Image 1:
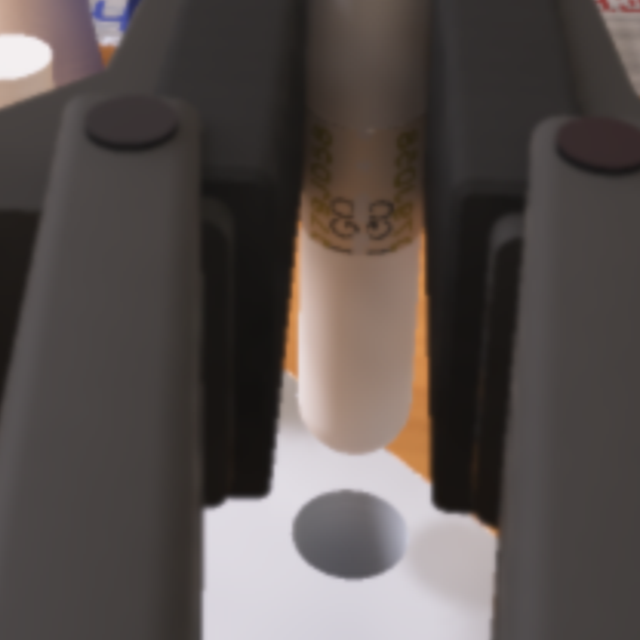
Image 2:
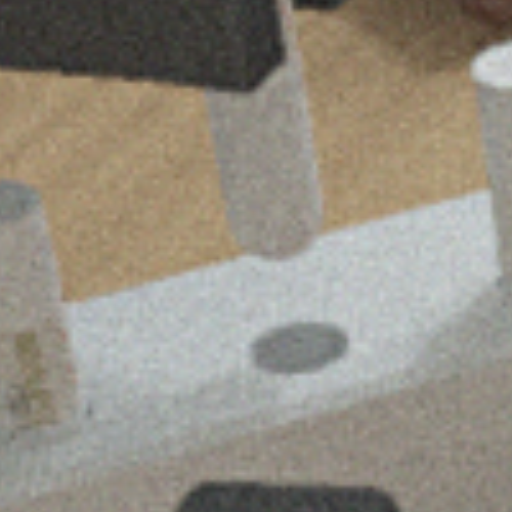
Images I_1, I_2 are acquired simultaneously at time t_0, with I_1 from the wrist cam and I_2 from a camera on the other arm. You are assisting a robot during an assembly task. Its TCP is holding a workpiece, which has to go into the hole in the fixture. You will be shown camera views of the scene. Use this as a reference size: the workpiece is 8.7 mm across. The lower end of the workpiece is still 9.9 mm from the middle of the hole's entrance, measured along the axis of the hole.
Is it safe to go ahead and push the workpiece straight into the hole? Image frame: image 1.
Yes. It's lined up and straight, so slide it straight in.
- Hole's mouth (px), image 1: (350, 533)
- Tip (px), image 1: (353, 438)
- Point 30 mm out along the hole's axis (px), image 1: (363, 220)
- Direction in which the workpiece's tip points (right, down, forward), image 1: [0.00, 0.91, 0.42]
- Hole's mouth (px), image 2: (299, 347)
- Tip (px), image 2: (281, 254)
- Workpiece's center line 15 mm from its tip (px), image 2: (256, 106)
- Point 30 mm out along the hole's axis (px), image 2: (247, 54)
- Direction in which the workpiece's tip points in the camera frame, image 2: [0.07, 0.80, 0.59]
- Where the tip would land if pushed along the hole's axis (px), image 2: (298, 347)
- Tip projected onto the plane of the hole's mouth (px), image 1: (349, 534)
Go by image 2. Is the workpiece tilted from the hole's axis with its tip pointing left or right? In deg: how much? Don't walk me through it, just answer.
Left, 0.3°
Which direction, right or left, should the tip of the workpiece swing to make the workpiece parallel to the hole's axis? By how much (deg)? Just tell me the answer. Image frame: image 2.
Right, 0.3°
